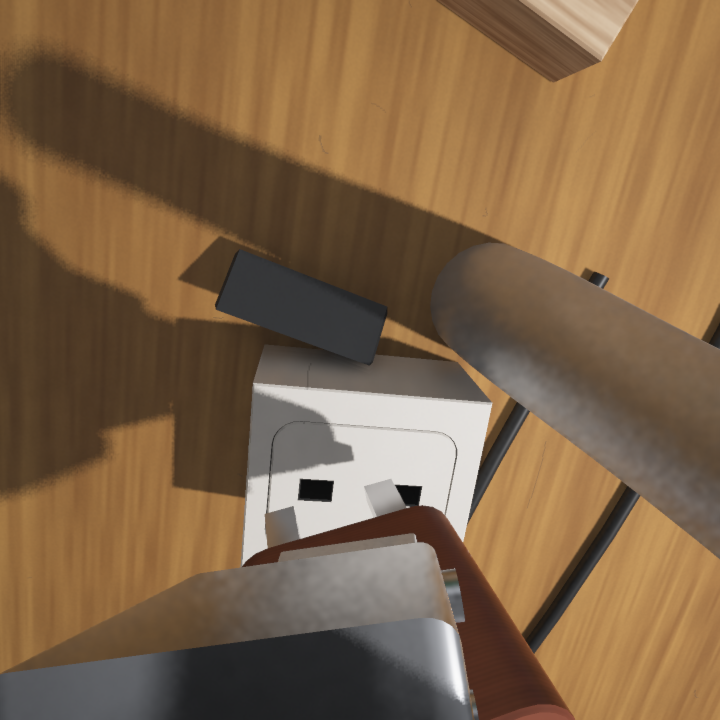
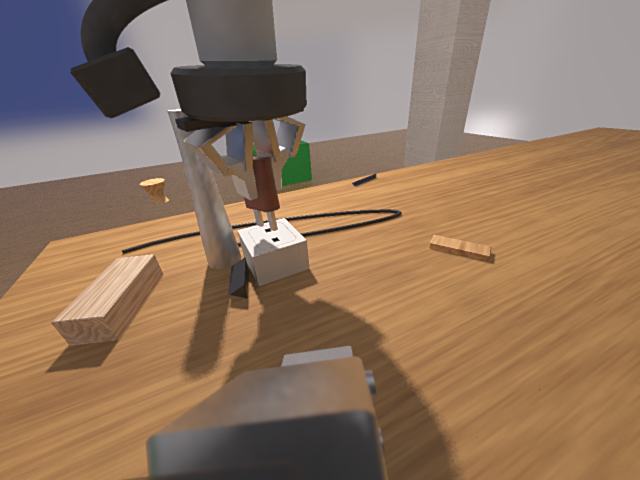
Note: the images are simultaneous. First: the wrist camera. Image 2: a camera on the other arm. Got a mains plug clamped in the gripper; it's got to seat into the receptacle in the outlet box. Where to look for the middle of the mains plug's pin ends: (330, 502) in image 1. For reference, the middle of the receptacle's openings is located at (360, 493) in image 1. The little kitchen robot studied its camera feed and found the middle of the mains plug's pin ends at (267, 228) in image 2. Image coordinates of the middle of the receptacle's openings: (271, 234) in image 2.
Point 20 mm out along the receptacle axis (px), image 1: (368, 545)
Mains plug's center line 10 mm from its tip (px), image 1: (338, 530)
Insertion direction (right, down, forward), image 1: [-0.09, -0.30, 0.95]
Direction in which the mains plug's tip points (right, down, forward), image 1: [-0.22, -0.30, 0.93]
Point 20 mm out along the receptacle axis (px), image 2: (268, 215)
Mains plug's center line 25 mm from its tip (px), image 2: (261, 200)
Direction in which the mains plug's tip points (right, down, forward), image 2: [0.13, 0.90, 0.41]
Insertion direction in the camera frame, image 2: [0.06, 0.85, 0.52]
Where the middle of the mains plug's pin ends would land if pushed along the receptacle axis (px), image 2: (269, 240)
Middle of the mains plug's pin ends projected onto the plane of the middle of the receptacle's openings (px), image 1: (328, 473)
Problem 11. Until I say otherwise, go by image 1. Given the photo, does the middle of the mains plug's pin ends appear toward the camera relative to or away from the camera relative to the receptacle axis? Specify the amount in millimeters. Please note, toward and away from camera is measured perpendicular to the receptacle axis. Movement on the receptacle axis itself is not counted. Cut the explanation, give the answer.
6.6 mm toward
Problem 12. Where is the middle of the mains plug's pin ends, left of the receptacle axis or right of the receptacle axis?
Left
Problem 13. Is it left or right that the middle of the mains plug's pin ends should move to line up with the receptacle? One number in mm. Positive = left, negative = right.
-7.2
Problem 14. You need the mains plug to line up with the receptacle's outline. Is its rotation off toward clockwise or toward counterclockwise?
It's off toward counterclockwise.
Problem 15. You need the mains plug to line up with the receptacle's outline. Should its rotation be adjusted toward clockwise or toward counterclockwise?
It should be adjusted toward clockwise.
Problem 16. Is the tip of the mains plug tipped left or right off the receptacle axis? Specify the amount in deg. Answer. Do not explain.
8 degrees left
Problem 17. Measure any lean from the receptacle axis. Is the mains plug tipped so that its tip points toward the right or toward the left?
Its tip points toward the left.
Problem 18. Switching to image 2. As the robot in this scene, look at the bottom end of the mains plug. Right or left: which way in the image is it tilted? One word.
right
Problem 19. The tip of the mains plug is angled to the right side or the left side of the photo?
It is angled to the right side.
